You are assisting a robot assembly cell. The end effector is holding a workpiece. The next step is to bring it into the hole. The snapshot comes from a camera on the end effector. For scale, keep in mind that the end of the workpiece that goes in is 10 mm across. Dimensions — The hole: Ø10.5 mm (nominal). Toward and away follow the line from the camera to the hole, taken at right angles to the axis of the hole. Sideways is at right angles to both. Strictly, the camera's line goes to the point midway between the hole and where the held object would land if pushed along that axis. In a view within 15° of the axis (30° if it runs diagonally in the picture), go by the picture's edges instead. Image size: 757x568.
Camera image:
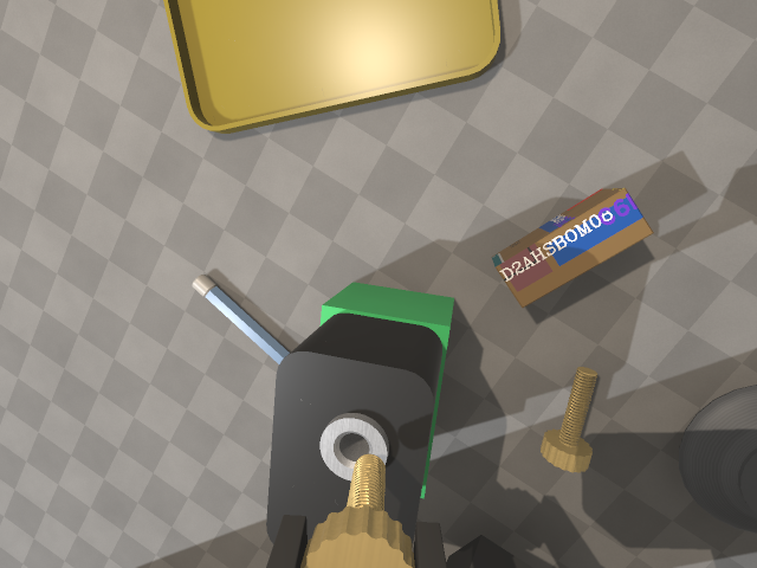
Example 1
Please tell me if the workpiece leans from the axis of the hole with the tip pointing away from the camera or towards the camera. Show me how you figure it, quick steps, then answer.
If it were straight, the workpiece would be seen about 37° from end-on
It's seen about 26° from end-on
Its tail end leans 37 - 26 = 11° towards the camera, so its tip points away from the camera
=> away

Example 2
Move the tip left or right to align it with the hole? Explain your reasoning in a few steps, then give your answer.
Tip at (369, 468), hole at (353, 450)
Gap along the axis ≈ 7.7 mm
Pushed straight in, it lands at (374, 454)
Its miss has a component of 21.7 px right
Scale that way ≈ 3.03 px/mm
Offset = 21.7 / 3.03 = 7.2 mm
=> left

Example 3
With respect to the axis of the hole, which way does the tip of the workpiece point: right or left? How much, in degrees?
left, 6 deg
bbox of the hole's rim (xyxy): [337, 435, 368, 464]
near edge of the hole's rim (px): (358, 437)
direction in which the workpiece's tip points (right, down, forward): [0.02, -0.04, 1.00]
